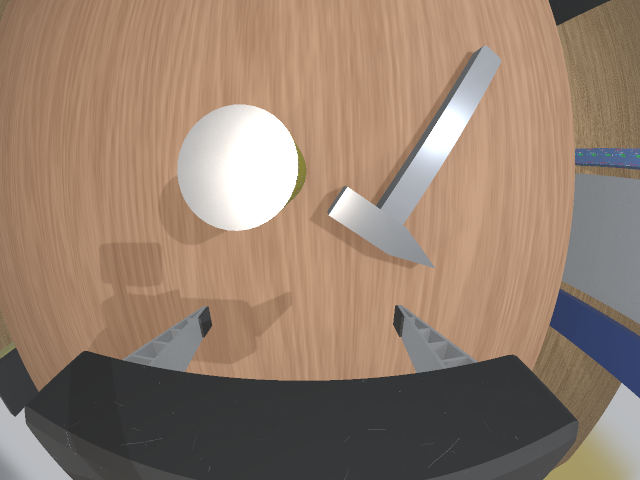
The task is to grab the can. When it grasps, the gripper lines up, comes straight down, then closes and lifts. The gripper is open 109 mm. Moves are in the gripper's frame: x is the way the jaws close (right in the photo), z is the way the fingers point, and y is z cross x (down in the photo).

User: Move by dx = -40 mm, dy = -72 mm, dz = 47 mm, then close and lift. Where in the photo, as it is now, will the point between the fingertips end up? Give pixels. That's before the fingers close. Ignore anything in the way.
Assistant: [242, 188]

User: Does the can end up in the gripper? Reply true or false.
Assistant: true

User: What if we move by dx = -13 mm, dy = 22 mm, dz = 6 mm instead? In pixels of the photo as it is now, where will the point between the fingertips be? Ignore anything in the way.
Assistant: [282, 343]

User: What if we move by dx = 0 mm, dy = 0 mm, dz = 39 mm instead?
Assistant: [303, 291]

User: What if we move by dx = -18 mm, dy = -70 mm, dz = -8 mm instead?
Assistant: [256, 195]

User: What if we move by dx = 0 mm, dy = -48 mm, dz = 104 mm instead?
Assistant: [304, 211]
